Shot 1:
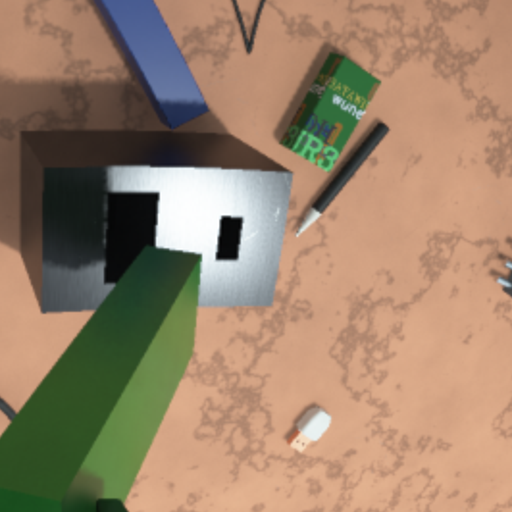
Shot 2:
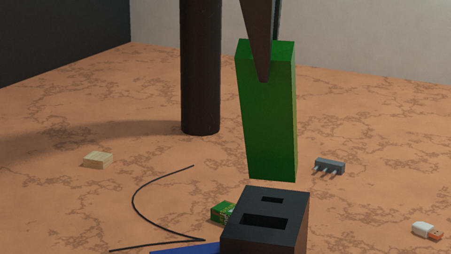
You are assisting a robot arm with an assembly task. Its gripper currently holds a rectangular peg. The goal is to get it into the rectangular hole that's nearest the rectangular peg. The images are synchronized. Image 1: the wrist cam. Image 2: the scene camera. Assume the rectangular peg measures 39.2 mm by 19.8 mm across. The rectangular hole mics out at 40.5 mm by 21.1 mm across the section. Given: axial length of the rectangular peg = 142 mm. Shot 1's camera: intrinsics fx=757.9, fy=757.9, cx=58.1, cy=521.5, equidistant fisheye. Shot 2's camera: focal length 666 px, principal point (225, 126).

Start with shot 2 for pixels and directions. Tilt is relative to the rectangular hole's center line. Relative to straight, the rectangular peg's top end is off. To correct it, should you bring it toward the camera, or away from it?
away
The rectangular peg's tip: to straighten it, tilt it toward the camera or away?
Toward, by 30°.
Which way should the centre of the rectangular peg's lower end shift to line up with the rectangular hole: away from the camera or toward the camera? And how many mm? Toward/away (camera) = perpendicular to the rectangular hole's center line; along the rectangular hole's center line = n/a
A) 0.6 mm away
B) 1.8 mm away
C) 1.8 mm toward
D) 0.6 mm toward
C
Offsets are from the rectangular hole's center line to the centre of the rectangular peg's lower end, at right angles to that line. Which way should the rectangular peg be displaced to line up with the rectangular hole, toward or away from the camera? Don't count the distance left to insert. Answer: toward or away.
toward
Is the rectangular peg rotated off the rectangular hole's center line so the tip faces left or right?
Right
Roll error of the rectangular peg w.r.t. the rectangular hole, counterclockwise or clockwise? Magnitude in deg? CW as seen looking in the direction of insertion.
Counterclockwise, 2°
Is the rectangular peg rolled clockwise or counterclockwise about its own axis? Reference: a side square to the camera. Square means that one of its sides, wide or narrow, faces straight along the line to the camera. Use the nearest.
Clockwise
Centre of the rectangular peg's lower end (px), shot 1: (170, 300)
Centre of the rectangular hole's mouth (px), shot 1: (131, 238)
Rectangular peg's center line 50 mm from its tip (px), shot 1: (134, 362)
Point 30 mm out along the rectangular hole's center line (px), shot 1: (151, 265)
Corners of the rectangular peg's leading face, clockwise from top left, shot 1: (146, 245), (202, 253), (193, 352), (141, 343)
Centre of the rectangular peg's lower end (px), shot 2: (273, 171)
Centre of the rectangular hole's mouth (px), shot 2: (263, 221)
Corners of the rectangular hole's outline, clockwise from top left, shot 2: (243, 212), (288, 218), (284, 230), (238, 224)
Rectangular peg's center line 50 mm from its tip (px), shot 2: (270, 134)
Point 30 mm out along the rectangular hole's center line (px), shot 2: (264, 190)
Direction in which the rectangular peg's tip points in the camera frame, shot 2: [0.10, 0.64, 0.76]
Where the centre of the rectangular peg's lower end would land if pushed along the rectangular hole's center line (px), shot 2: (271, 220)
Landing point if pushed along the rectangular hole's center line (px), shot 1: (137, 253)
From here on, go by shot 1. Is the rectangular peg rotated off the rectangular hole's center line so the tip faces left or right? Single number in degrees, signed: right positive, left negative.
30
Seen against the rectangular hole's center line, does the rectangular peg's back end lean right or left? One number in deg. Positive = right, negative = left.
-30
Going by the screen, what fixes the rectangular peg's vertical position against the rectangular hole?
Bring it higher
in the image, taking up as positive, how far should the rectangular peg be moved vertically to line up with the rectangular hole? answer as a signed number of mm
+6.5 mm
